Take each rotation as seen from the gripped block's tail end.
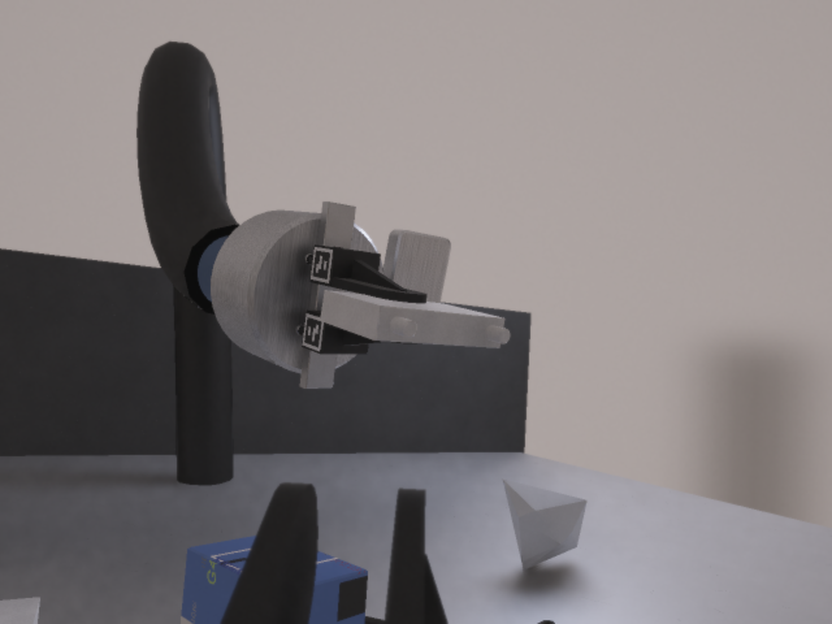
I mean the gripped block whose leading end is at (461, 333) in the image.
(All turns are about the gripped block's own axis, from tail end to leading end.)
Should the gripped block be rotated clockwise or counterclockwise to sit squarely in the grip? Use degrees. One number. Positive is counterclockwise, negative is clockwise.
-1

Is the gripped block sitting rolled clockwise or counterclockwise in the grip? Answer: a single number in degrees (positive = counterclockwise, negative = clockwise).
1
